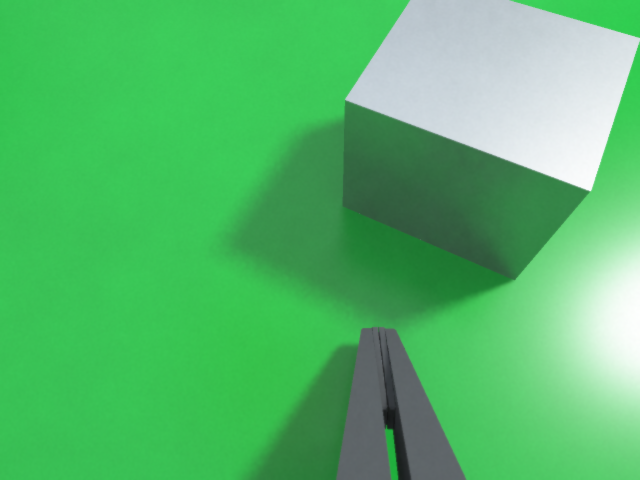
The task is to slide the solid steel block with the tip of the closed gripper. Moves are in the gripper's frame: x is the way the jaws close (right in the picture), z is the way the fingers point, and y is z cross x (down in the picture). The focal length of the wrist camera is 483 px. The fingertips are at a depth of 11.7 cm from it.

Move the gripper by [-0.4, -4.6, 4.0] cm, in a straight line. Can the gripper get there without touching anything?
No.
